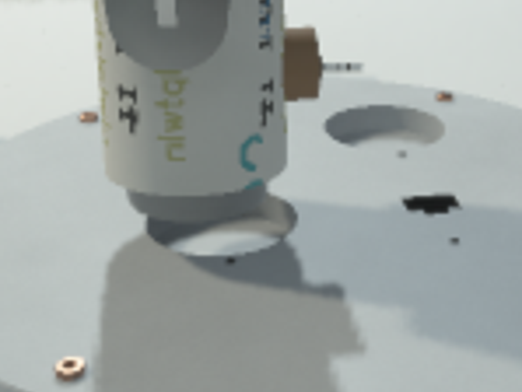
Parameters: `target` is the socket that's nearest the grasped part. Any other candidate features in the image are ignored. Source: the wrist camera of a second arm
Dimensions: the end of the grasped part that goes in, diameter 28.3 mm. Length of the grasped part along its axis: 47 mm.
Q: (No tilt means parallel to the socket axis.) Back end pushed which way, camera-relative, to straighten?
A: Toward the camera.

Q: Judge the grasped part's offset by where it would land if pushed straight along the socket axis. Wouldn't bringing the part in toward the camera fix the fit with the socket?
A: No

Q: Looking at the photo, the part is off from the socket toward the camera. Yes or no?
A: Yes

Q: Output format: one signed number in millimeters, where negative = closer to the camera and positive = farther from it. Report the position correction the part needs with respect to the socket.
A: 3.1

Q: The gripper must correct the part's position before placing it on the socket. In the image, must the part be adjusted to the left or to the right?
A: To the right

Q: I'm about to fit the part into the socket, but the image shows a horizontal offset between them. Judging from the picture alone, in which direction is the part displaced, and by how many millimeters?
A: Left, 4.6 mm.

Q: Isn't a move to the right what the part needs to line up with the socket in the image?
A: Yes
